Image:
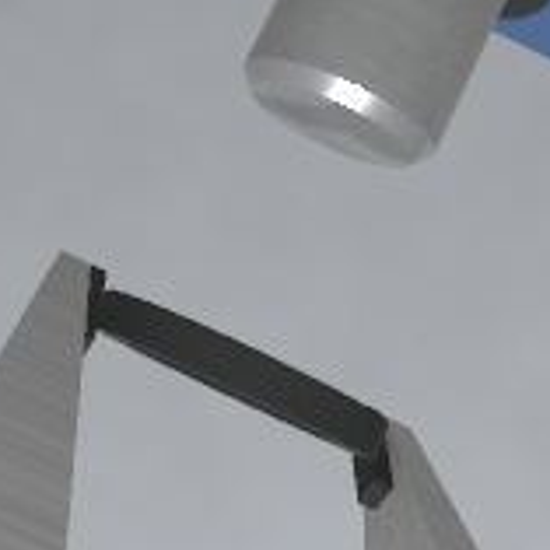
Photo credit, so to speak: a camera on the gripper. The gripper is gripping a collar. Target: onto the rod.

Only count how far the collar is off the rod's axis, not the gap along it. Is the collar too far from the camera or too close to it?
Too close to the camera, by 4.4 mm.

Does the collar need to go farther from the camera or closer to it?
Farther from the camera, by 4.4 mm.

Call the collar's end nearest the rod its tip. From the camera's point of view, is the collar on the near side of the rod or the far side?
The near side.

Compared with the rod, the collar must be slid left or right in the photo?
Left

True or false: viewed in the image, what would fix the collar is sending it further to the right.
False

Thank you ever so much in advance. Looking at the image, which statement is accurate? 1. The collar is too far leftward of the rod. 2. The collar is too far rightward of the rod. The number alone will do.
2
